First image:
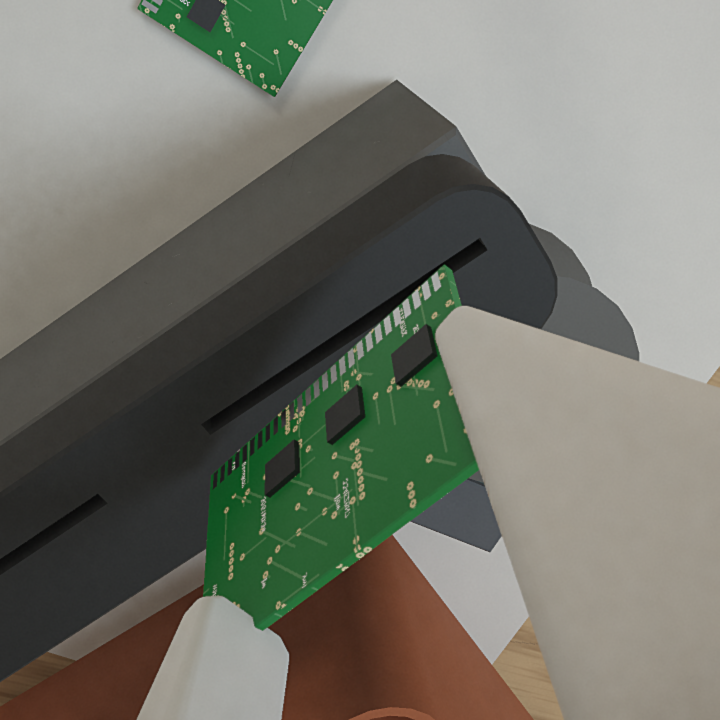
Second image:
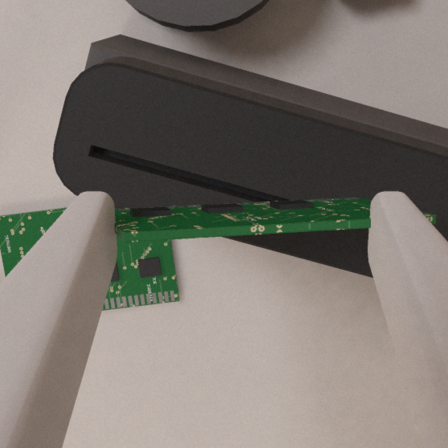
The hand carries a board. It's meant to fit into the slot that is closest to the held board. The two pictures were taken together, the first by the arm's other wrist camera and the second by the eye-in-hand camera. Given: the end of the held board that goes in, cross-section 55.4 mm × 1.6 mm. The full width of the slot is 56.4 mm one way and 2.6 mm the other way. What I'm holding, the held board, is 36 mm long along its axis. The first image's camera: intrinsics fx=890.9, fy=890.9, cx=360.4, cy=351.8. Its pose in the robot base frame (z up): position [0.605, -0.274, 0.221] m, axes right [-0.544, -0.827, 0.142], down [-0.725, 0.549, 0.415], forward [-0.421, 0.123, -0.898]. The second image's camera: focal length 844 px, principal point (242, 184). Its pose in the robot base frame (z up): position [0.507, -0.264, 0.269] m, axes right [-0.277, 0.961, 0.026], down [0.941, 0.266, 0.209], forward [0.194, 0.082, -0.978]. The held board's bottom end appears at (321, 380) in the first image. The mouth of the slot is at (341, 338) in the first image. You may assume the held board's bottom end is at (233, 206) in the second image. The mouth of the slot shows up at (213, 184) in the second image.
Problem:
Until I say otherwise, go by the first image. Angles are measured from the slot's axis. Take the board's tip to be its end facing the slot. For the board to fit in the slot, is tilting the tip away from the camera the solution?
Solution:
Yes

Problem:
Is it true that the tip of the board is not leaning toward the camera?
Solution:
No

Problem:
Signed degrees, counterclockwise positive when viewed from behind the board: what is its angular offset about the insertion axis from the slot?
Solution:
+16.2

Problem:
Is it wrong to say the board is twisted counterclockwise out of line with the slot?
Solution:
No

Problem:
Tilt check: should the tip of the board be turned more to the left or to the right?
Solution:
left

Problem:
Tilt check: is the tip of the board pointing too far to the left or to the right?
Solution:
right

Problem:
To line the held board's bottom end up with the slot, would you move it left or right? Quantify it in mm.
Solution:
right, 5 mm

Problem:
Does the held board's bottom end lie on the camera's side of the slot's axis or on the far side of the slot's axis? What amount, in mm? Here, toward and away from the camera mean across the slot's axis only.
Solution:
far side, 1 mm

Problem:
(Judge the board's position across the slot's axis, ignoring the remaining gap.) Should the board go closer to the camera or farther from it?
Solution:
Closer
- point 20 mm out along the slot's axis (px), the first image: (358, 393)
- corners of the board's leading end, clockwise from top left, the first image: (213, 472), (440, 267), (447, 273), (221, 475)
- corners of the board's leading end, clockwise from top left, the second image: (104, 209), (353, 197), (353, 204), (104, 217)
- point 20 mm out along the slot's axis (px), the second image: (212, 205)
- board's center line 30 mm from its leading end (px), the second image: (277, 223)
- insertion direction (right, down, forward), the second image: [-0.03, -0.21, 0.98]
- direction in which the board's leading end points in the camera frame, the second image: [-0.26, -0.07, 0.96]
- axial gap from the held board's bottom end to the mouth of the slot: 11 mm
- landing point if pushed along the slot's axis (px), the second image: (232, 194)
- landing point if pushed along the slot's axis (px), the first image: (314, 350)
